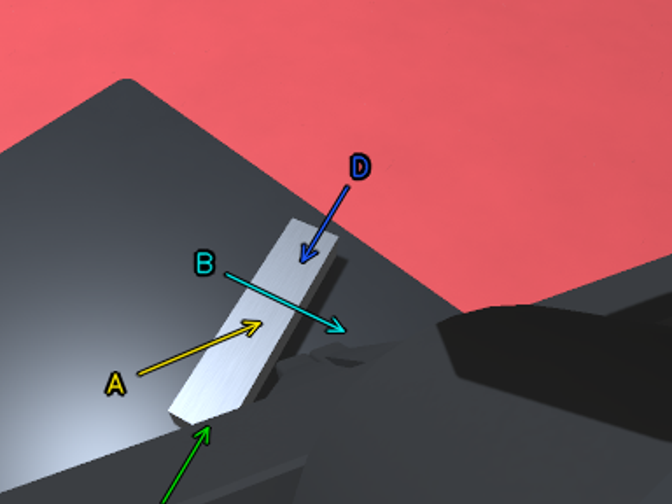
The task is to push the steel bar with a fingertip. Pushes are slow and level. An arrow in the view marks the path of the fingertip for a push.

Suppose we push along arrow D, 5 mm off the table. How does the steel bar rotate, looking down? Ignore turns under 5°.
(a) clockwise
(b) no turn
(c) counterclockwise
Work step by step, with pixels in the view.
The push goes from [347, 187] to [302, 260].
In the view, it goes mostly down.
The center of mass is at [261, 324].
The push's line passes through the center of mass.
Pushing down, through the center of mass, slides it with almost no turn.
Answer: b
